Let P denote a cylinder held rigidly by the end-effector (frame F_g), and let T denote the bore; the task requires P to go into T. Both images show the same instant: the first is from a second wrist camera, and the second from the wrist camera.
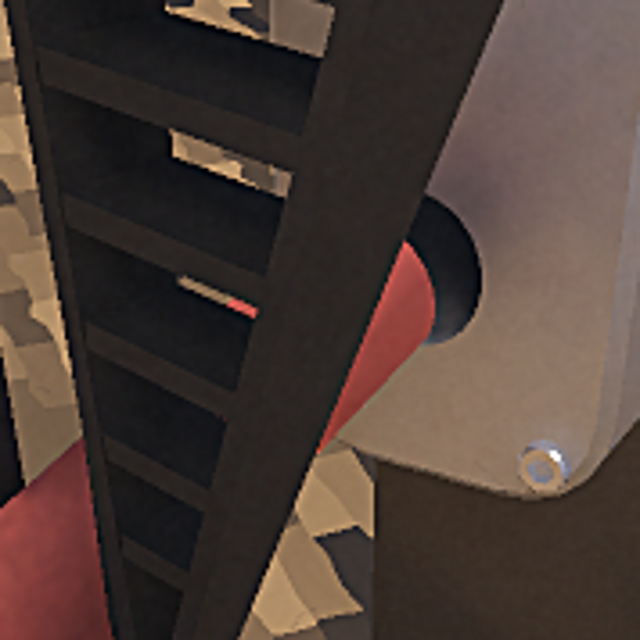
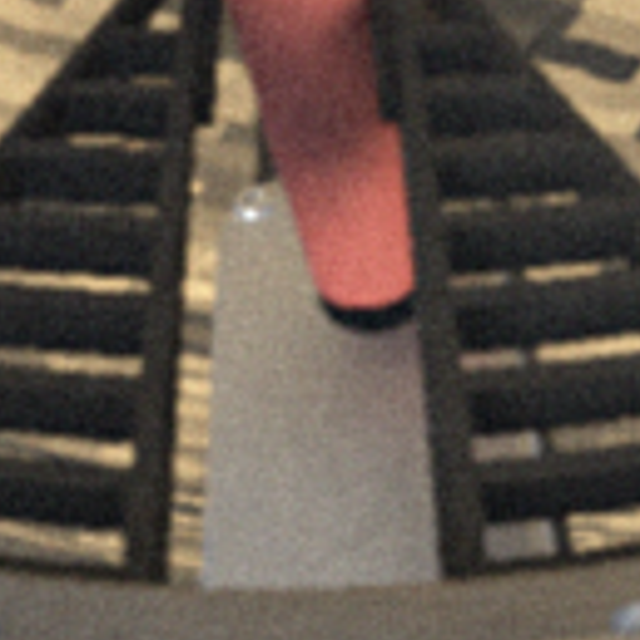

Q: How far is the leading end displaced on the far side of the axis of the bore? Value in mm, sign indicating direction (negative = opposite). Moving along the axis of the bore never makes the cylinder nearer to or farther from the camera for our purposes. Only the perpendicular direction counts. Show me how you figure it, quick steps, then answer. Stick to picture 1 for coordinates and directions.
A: Picture 1: leading end at (372, 280), bore at (409, 269)
Picture 2: leading end at (370, 268), bore at (375, 285)
Let g be the gap along the axis, d the offset away from picture 1's camera, and s the offset downward in picture 1
s ≈ -1.2 mm
In picture 1 it looks 3.0 mm out along the axis: 0.58 g + 0.82 d + 0.01 s = 3.0
In picture 2 it looks 0.2 mm across the axis (right is positive): 0.88 d - 0.48 s = 0.2
Solving: g = 5.8 mm, d = -0.4 mm
Final answer: -0.4

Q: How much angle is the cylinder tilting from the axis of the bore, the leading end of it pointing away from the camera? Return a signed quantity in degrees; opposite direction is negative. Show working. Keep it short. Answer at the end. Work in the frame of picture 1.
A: If it were straight, the cylinder would be seen about 37° from end-on
It's seen about 45° from end-on
Its back end leans 45 - 37 = 8° away from the camera, so its leading end points toward the camera
Final answer: -8

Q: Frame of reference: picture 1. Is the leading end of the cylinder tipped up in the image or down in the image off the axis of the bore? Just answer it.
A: up
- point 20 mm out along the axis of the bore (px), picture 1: (291, 362)
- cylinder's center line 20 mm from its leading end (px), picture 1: (239, 411)
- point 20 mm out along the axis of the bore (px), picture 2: (337, 194)
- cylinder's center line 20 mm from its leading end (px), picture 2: (337, 148)
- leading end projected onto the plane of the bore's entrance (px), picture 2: (380, 292)
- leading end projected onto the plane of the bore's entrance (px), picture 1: (405, 255)

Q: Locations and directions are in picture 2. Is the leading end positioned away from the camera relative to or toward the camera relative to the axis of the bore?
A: toward

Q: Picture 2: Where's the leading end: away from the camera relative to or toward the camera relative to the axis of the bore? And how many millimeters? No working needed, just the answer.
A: 1.2 mm toward
